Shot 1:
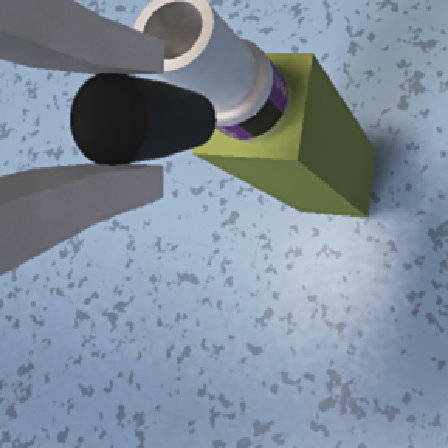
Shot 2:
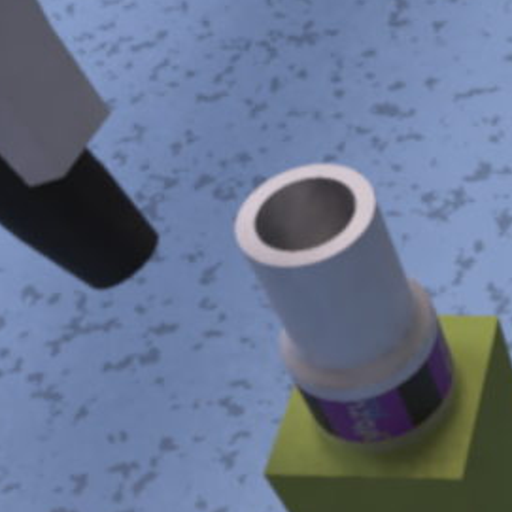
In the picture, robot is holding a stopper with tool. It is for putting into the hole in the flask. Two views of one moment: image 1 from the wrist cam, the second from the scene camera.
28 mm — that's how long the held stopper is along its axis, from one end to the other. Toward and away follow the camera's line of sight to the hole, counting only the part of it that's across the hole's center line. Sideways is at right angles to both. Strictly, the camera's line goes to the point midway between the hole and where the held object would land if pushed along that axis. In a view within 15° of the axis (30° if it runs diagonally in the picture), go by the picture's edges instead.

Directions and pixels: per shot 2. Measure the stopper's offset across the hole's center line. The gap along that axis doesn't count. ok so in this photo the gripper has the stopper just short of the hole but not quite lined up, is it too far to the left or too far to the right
too far to the left
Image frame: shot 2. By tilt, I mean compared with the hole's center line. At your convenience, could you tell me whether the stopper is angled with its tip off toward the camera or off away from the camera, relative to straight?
Toward
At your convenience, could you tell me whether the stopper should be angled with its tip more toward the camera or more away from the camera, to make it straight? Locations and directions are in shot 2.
Away
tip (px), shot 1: [191, 119]
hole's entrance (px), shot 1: [172, 29]
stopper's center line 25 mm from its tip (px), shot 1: [118, 119]
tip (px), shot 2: [123, 258]
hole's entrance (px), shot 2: [305, 213]
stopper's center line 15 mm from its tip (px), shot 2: [55, 196]
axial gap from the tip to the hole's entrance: 3.4 mm
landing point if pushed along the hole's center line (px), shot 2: [132, 271]
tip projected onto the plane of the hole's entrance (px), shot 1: [198, 124]
